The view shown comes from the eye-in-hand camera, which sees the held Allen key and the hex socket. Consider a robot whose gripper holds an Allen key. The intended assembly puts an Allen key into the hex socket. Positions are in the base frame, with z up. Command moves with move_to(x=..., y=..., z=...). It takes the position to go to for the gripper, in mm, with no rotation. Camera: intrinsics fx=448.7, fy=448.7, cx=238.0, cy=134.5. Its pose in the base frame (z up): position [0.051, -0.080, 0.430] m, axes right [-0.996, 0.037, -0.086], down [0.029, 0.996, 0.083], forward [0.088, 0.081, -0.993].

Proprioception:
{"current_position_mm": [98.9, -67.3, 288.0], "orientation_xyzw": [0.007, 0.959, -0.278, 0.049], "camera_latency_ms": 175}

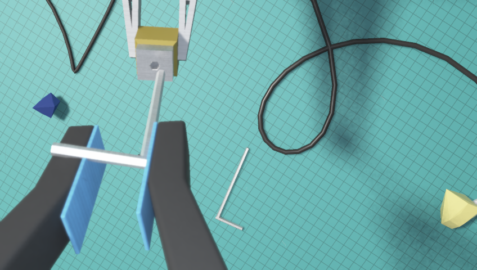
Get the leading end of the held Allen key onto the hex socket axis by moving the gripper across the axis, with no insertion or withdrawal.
move_to(x=102.5, y=-67.4, z=288.4)
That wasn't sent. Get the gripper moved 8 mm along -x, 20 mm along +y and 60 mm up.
move_to(x=90.9, y=-47.3, z=348.0)
